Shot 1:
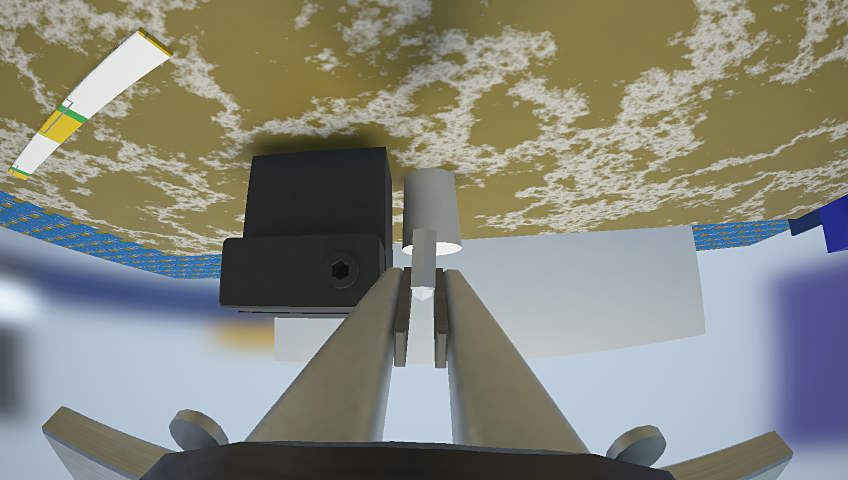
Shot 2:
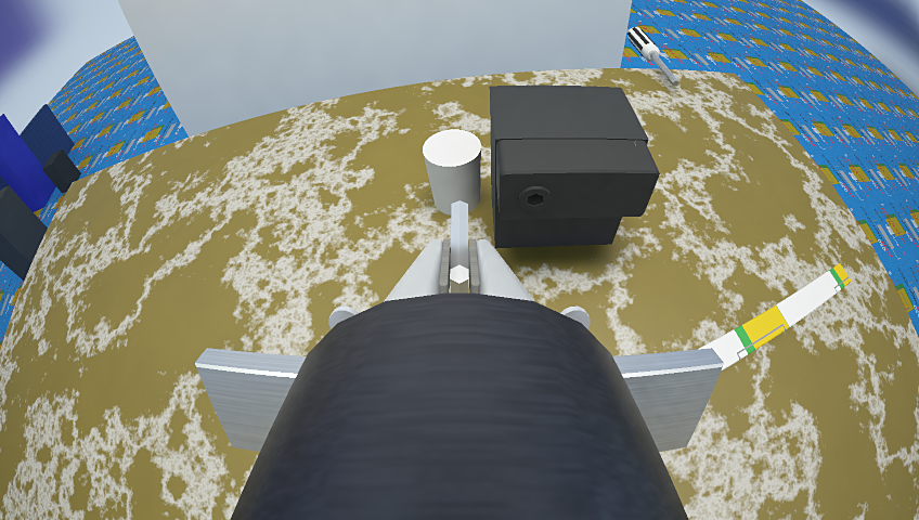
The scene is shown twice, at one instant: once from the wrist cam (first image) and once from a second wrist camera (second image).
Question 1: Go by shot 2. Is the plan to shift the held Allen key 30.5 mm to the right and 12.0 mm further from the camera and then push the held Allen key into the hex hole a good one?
No. Roll the held Allen key 4° anticlockwise, as seen from its tail end. Then make that move, and guide it straight in.
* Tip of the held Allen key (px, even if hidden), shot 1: (422, 290)
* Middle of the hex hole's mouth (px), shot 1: (340, 269)
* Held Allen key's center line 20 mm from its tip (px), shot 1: (422, 282)
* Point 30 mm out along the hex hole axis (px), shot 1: (319, 253)
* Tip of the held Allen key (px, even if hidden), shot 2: (459, 205)
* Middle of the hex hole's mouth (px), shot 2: (535, 200)
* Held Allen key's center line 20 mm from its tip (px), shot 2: (459, 248)
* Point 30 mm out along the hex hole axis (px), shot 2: (544, 258)
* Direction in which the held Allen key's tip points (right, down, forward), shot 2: [0.00, -0.83, 0.56]
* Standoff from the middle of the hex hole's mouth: 10.8 mm
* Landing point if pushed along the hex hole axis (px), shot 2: (459, 186)
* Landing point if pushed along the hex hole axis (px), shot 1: (422, 294)

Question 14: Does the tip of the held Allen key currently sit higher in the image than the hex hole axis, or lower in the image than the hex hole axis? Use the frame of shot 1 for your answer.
Lower
